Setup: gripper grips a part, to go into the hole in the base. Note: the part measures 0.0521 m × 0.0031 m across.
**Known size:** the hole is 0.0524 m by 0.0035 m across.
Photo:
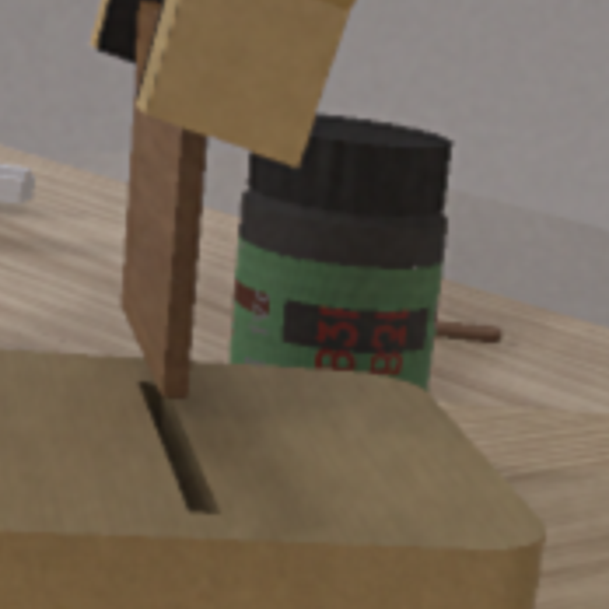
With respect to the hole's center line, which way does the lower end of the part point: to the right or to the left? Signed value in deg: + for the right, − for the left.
-0.8
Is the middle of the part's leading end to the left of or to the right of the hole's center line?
left
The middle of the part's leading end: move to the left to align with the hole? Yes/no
no
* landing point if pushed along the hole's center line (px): [150, 360]
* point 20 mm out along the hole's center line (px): [185, 267]
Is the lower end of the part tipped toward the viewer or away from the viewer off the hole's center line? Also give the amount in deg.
toward, 1.1°
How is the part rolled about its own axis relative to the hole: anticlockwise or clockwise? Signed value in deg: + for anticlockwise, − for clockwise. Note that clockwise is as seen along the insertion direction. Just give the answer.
0.0
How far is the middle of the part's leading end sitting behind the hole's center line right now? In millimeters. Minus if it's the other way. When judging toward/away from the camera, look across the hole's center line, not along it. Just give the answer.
+37
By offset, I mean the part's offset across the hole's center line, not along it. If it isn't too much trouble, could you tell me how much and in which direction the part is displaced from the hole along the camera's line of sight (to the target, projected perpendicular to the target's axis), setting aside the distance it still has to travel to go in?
37 mm away from the camera
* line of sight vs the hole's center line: 74.0°
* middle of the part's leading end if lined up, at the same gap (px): [175, 428]
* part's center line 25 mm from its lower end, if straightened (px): [161, 155]
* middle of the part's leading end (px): [151, 349]
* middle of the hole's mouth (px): [175, 441]
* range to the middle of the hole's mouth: 22.5 cm
